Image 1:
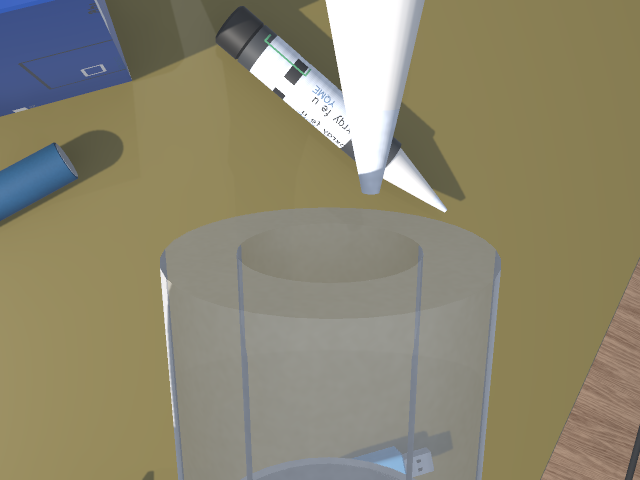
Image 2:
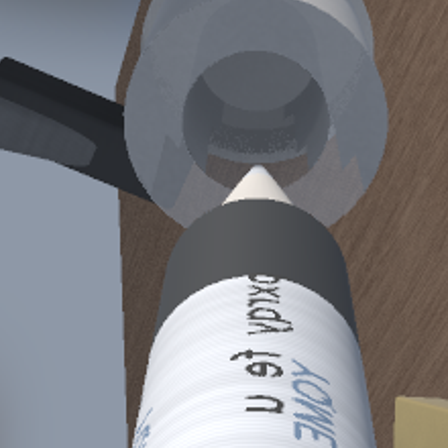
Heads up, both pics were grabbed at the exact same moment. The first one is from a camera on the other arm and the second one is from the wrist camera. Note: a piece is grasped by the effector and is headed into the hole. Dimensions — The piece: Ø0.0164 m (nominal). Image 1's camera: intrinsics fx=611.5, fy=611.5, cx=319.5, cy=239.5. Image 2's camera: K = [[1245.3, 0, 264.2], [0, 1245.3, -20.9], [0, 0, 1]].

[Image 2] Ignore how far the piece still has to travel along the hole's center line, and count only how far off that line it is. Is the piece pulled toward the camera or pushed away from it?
pushed
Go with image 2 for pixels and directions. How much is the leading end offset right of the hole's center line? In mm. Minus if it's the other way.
0.4
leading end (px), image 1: [370, 192]
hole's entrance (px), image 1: [329, 248]
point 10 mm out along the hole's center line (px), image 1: [330, 141]
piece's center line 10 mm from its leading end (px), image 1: [373, 82]
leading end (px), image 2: [258, 171]
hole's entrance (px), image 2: [255, 122]
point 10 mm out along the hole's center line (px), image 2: [255, 148]
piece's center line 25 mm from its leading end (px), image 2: [257, 258]
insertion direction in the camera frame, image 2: [0.00, -0.17, 0.98]
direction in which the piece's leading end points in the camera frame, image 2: [0.00, -0.17, 0.98]
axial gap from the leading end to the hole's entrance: 4.9 mm
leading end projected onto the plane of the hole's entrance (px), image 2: [258, 158]
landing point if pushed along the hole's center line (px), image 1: [369, 242]
